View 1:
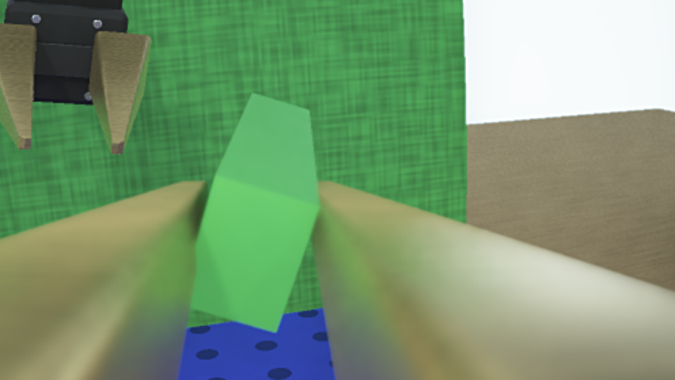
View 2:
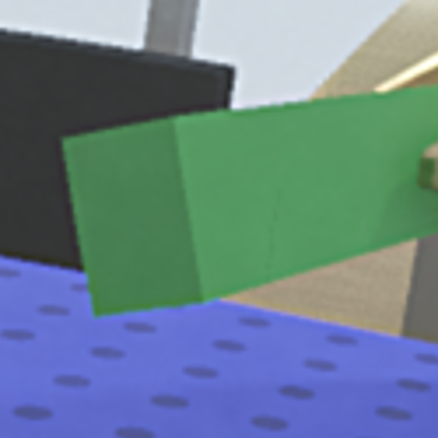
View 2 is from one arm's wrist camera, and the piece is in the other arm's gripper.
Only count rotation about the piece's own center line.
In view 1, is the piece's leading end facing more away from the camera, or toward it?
away

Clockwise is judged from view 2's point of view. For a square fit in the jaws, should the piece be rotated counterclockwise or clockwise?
clockwise

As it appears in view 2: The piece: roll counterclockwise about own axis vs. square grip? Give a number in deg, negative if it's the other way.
16
